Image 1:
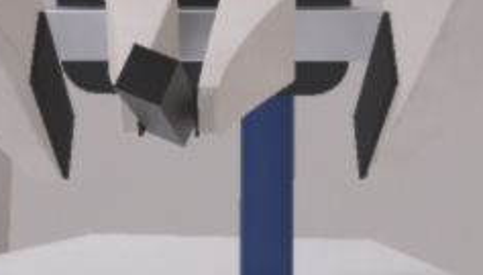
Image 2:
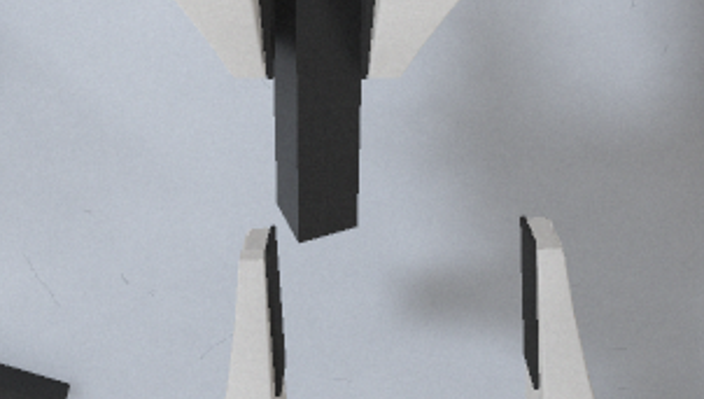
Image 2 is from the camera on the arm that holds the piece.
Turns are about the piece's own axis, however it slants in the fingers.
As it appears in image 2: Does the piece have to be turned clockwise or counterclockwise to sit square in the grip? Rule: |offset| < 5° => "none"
Clockwise
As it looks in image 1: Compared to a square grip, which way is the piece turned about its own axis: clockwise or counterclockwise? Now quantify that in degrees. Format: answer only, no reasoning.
Clockwise, 22°
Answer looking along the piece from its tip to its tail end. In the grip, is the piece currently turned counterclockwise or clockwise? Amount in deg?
Clockwise, 22°
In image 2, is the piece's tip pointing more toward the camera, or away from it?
Away
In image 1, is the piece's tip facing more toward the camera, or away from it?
Toward
